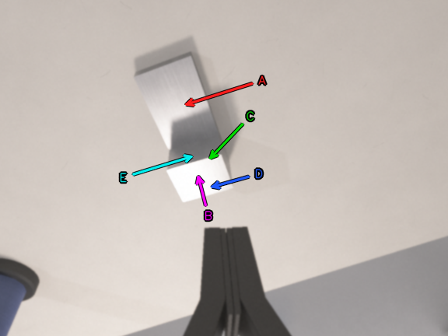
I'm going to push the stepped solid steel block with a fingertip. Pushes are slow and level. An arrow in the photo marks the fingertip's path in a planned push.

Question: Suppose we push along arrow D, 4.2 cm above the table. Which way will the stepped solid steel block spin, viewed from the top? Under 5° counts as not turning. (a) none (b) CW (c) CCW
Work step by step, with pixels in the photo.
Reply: The push goes from [248, 176] to [212, 186].
In the photo, it goes mostly left.
The center of mass is at [194, 146]. Projected to the push's height, it's at [194, 160].
The push's line passes below the center of mass.
Pushing left, below the center of mass, turns it clockwise.
Answer: b
